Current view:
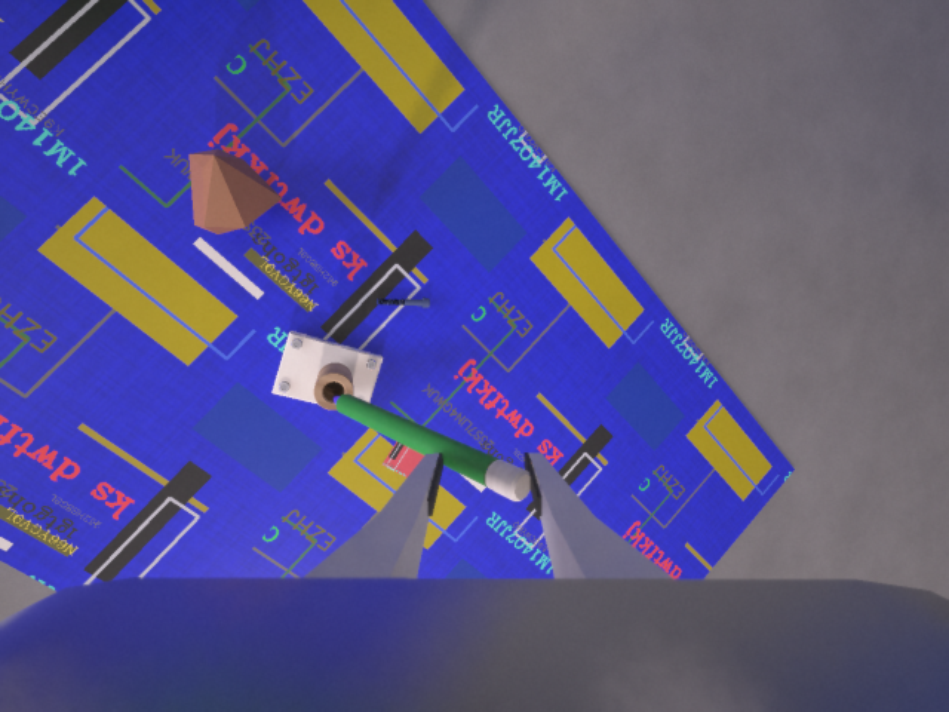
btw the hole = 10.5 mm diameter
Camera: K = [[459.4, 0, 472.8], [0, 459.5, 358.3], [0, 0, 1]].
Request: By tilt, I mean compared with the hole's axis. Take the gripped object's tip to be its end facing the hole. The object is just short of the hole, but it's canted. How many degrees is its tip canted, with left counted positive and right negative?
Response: +27°
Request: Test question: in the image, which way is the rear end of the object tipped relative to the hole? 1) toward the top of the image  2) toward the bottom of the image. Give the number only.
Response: 2
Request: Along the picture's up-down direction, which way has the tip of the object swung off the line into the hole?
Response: Upward
